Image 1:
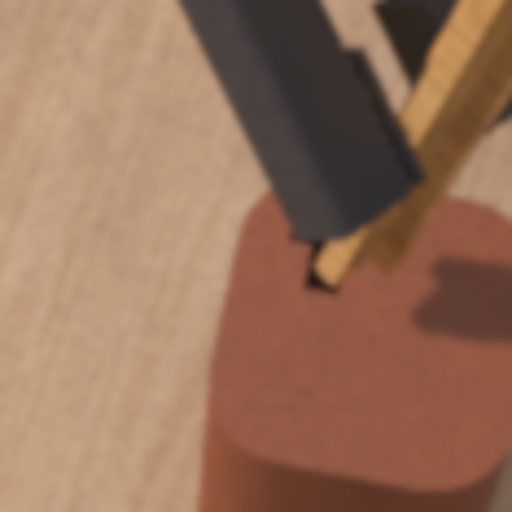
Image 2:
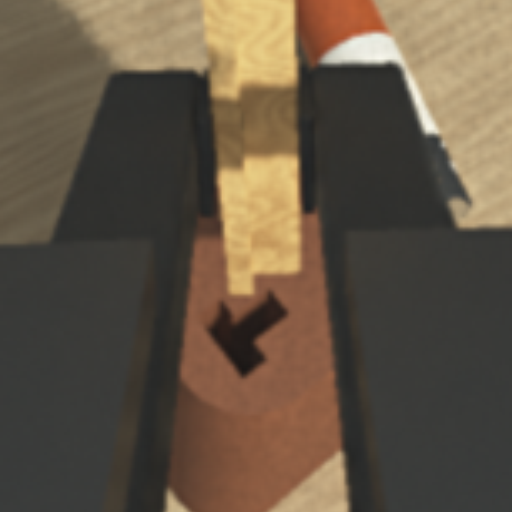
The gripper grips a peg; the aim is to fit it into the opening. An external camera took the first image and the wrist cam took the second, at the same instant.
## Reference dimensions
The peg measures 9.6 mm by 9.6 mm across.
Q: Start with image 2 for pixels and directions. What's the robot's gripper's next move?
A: Swing the peg's back end 7° to the right and 7° nearer to the camera, pivoting on its tip. Turn it 37° anticlockwise, as seen from its back end. Shift the peg 0.1 cm to the left and 0.5 cm nearer to the camera. Then slide it straight in.
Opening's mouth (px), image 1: [327, 255]
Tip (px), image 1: [351, 256]
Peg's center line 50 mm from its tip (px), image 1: [463, 67]
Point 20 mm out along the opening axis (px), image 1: [339, 179]
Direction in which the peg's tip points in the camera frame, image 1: [-0.15, 0.35, 0.93]
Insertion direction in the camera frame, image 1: [0.02, 0.40, 0.92]
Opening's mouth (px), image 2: [249, 323]
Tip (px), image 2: [264, 262]
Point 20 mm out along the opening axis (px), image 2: [258, 268]
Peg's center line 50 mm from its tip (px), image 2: [251, 23]
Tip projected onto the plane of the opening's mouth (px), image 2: [260, 287]
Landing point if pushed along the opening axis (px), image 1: [345, 290]
